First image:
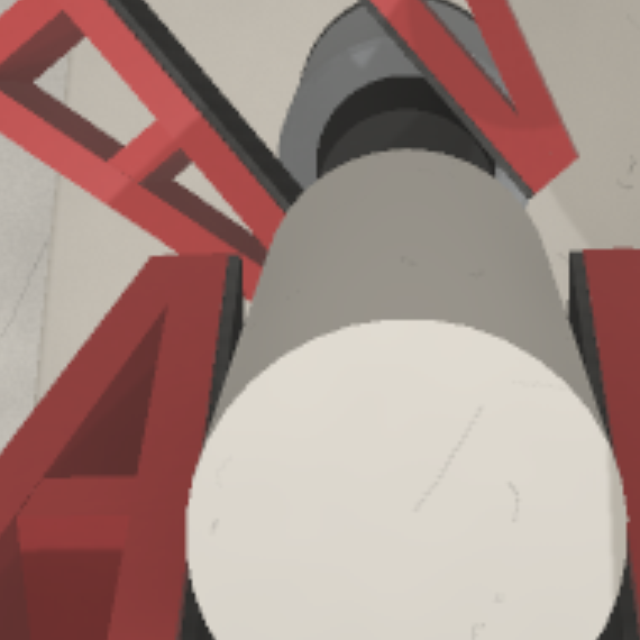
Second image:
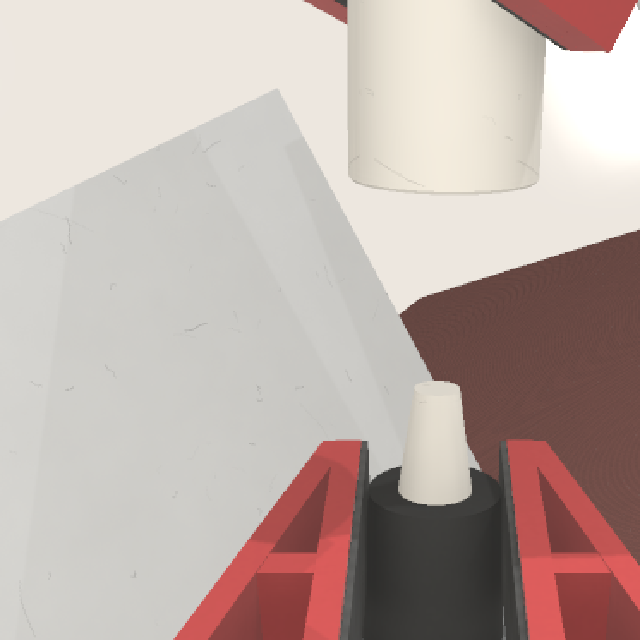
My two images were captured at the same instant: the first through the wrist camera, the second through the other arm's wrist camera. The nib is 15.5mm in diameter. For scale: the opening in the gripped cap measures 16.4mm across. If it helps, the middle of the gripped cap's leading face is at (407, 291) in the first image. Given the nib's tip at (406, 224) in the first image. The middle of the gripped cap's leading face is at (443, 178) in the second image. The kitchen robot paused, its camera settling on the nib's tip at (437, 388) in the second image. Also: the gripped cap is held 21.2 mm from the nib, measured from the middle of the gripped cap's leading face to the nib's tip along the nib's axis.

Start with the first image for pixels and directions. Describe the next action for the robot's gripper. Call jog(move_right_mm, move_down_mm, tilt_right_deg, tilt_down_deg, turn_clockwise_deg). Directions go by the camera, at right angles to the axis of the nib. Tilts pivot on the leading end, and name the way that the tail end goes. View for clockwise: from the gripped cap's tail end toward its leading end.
jog(0.0, -0.4, 0, 0, 0)
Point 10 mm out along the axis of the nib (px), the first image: (406, 250)
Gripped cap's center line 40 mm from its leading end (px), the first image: (407, 478)
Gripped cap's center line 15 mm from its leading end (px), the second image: (447, 15)
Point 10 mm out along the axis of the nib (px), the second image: (438, 292)
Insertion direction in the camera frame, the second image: [-0.02, 0.95, 0.30]
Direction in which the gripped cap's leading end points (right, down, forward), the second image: [-0.02, 0.95, 0.30]
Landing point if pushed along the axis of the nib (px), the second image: (439, 387)
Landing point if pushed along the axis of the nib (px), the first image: (406, 229)
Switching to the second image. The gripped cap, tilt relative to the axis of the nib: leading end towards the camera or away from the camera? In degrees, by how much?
0°
